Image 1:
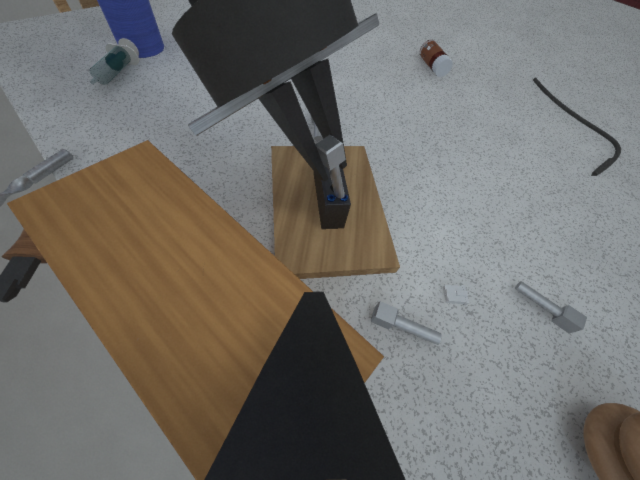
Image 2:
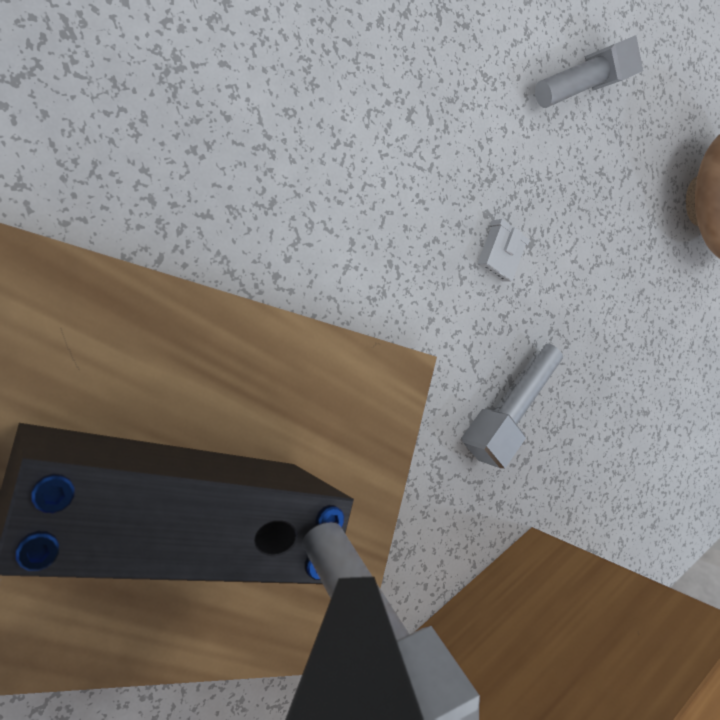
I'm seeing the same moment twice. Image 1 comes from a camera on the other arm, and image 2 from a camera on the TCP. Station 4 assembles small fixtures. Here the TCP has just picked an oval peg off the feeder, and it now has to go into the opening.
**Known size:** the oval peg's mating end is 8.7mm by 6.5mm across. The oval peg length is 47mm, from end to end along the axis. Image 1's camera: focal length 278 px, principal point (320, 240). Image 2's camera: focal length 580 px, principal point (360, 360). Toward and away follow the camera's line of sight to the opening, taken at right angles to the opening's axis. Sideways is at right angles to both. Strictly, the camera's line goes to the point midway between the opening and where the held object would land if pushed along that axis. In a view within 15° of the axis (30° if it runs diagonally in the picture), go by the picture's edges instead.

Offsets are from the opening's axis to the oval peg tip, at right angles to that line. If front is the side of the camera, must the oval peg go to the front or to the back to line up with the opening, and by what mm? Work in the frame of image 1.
To the back, 7.9 mm.

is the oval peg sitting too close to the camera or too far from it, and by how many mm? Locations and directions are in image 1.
too close to the camera, 7.9 mm

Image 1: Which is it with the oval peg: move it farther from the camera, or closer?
Move it farther from the camera, 7.9 mm.

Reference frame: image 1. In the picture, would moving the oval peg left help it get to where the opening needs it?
Yes

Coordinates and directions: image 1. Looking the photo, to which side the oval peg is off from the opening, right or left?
Right

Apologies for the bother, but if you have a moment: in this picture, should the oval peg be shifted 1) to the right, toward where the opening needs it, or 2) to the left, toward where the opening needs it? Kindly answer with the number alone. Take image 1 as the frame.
2

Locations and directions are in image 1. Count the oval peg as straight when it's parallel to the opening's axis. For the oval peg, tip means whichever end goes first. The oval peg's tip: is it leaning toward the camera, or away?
away

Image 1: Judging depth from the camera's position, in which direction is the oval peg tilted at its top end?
Toward the camera's position

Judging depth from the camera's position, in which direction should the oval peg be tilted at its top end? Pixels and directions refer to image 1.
Away from the camera's position

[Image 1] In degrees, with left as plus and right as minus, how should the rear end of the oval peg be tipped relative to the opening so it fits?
-16°

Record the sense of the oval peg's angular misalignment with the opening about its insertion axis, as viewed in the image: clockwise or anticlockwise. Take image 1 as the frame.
anticlockwise
